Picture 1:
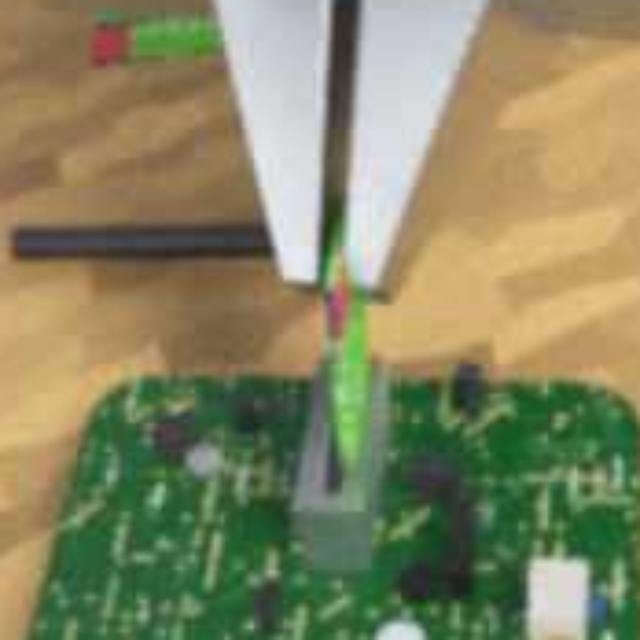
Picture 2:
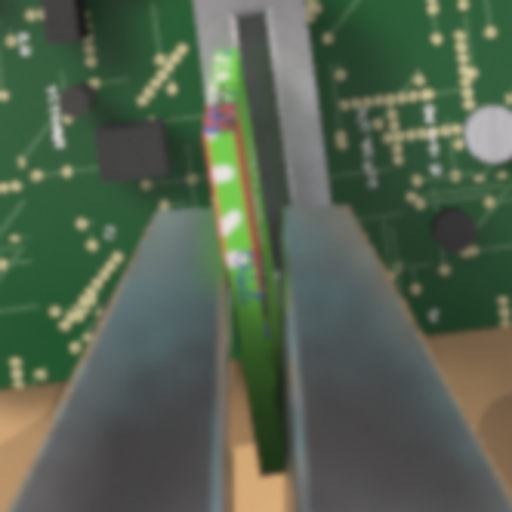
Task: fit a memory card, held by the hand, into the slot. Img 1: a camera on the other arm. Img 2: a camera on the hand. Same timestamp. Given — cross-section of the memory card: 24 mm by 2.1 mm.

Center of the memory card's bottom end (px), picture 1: (355, 412)
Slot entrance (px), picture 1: (340, 429)
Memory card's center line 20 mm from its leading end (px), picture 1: (346, 306)
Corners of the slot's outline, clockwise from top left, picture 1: (340, 370), (359, 371), (340, 491), (320, 491)
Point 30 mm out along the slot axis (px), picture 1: (320, 282)
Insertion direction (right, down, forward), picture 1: [0.01, 0.69, 0.72]
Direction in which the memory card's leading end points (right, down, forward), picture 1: [0.00, 0.76, 0.65]
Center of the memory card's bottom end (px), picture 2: (246, 172)
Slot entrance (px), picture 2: (267, 143)
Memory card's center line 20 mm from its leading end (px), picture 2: (247, 244)
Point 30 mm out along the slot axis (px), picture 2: (271, 207)
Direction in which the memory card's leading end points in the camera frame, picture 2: [0.01, -0.11, 0.99]
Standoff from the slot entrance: 1.4 mm
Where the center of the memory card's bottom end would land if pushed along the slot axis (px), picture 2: (246, 169)
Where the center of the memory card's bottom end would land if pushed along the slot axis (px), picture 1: (356, 418)
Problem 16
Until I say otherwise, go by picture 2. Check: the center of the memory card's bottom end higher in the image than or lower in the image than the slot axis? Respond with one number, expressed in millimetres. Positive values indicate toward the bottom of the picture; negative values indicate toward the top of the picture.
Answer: 2.5
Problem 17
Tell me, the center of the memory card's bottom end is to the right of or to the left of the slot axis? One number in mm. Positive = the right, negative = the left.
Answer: -2.0
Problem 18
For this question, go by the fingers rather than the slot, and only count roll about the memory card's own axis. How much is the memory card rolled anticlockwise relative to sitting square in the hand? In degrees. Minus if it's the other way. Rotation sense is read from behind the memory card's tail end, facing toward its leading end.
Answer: 7.4
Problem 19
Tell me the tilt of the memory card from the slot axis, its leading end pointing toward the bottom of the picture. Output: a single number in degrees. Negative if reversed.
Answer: -6.1
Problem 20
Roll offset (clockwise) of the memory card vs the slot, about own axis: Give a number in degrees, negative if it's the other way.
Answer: -1.2
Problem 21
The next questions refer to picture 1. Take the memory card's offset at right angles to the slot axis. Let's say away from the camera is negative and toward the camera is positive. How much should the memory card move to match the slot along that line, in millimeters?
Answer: +1.7 mm
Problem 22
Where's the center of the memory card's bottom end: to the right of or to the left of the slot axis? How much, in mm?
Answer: 2.7 mm right
